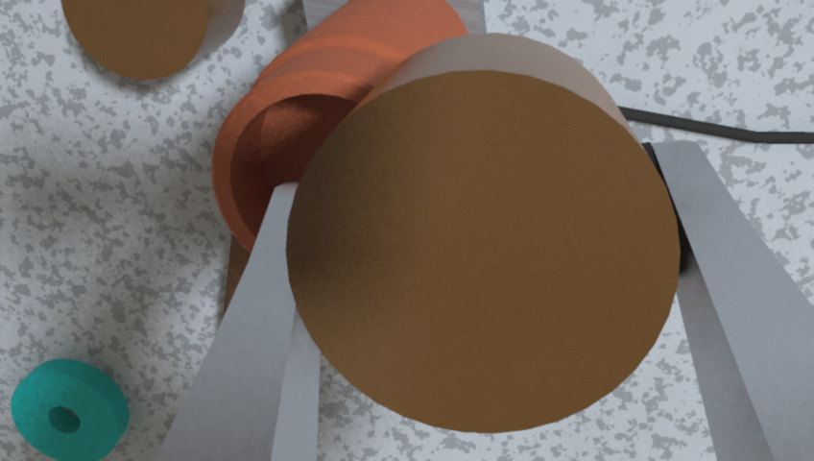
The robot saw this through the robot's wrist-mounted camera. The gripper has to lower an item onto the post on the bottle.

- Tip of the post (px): x=322, y=187
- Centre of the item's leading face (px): x=486, y=178
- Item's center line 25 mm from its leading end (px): x=478, y=249
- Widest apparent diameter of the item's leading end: 285 px
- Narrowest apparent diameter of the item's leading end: 272 px
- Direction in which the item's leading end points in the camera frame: [0.13, -0.35, 0.93]
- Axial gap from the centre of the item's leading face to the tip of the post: 5 mm
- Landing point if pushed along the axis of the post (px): x=487, y=166
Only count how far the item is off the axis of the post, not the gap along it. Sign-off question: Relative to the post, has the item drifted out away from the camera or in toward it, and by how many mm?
In toward the camera, 11 mm
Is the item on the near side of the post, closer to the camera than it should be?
Yes
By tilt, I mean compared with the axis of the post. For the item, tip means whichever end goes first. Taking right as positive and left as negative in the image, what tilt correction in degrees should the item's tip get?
-2°
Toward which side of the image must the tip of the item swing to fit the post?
Left
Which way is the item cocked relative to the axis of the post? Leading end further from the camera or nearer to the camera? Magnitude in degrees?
Further, 4°
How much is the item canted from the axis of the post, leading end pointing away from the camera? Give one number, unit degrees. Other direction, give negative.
4
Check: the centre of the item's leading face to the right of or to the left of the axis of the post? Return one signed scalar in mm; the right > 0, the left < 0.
21
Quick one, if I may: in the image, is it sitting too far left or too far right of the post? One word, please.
right
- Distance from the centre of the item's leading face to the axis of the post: 23 mm
